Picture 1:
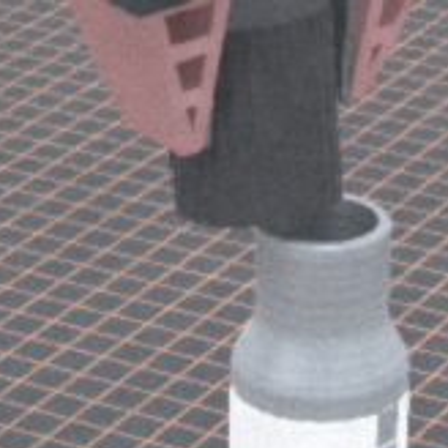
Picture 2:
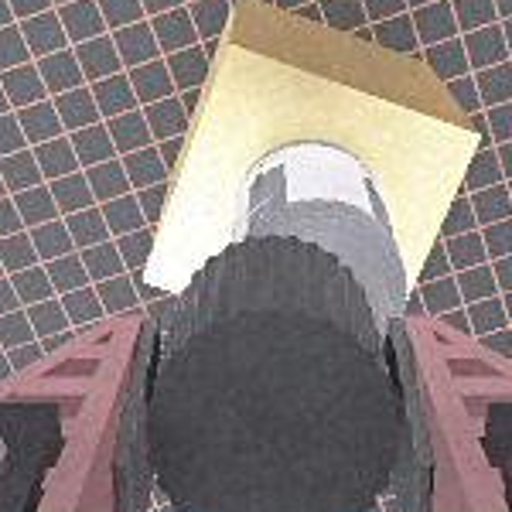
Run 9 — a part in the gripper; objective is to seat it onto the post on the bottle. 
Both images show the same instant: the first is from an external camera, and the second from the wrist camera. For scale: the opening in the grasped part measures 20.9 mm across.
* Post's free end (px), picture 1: (323,219)
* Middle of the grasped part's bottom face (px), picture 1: (258,199)
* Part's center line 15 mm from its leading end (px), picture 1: (250,103)
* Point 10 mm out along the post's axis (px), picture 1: (325,157)
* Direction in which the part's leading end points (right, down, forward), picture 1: [0.10, 0.88, 0.46]
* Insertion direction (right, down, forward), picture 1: [0.01, 0.84, 0.54]
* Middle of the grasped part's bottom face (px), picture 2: (273,331)
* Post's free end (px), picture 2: (327,367)
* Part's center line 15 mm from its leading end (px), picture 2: (273,376)
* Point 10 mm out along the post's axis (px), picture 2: (332,408)
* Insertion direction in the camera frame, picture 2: [-0.01, -0.31, 0.95]
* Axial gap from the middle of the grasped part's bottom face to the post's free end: 2.9 mm
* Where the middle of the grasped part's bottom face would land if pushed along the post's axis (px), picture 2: (272,321)
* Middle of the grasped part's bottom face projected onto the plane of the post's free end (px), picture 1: (258,217)
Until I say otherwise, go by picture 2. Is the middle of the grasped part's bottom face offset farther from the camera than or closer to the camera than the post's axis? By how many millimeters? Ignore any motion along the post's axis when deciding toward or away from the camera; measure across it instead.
7.3 mm closer
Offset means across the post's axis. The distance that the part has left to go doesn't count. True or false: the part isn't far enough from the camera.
True
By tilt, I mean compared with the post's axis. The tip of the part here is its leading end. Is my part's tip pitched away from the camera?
Yes.
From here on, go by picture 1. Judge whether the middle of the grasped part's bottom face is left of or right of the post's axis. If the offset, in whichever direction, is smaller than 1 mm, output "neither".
Left
